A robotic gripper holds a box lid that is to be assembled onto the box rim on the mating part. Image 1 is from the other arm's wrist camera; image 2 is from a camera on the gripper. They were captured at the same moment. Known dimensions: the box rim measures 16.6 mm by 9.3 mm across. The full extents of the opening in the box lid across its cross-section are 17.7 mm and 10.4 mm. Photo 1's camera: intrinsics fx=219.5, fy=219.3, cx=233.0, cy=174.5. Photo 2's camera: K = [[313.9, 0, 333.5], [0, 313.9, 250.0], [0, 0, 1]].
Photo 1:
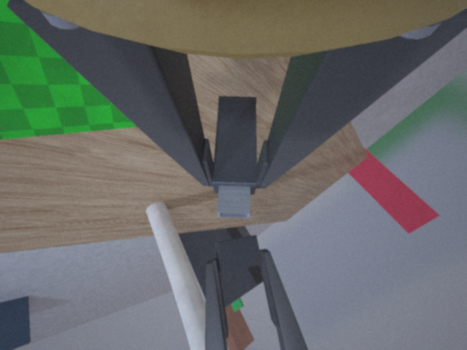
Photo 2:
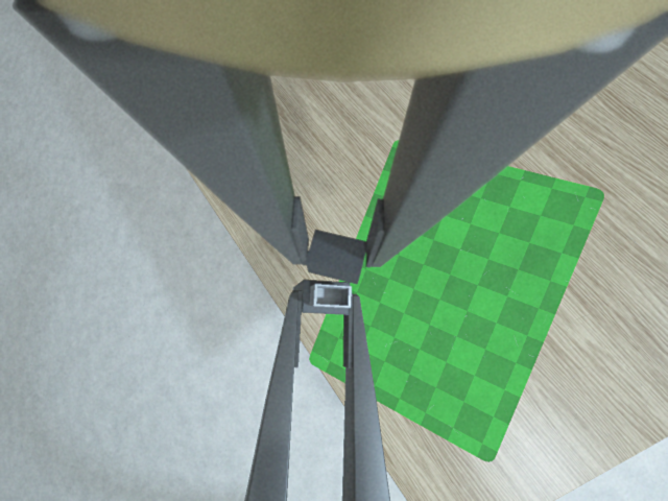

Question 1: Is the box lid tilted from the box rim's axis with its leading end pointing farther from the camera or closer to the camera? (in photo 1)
closer
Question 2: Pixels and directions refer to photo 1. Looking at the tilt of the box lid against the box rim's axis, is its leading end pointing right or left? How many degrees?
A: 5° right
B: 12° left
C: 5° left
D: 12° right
B
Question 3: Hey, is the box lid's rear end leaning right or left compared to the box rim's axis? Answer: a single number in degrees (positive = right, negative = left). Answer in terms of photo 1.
12
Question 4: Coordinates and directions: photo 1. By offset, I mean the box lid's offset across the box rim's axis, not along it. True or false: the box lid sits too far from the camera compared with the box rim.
True
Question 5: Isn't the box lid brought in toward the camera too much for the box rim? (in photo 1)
No
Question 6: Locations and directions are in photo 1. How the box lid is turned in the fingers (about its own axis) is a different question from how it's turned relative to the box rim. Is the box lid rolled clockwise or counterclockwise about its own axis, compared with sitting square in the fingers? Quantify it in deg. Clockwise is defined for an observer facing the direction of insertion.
clockwise, 12°
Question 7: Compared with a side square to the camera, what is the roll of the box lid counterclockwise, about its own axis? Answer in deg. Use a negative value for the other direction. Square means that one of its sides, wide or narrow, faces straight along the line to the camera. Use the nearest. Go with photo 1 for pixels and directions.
-14
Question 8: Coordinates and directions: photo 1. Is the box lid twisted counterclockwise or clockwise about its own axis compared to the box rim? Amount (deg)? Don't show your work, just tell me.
clockwise, 12°
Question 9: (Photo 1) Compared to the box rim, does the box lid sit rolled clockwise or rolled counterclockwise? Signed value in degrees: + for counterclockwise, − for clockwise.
-12
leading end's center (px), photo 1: (234, 238)
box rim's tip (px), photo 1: (233, 215)
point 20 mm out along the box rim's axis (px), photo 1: (232, 256)
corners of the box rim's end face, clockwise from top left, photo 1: (217, 212), (250, 213), (248, 218), (218, 217)
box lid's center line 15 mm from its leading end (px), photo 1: (239, 267)
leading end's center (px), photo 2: (336, 263)
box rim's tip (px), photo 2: (333, 295)
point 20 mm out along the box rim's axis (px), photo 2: (343, 293)
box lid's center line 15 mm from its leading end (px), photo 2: (337, 251)
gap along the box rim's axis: 0.0096 m
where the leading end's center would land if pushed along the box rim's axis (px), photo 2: (332, 266)
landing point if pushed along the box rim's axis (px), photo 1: (235, 221)
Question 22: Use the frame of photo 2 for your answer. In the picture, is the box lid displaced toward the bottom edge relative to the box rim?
No
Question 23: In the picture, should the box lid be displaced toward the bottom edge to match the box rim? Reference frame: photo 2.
Yes
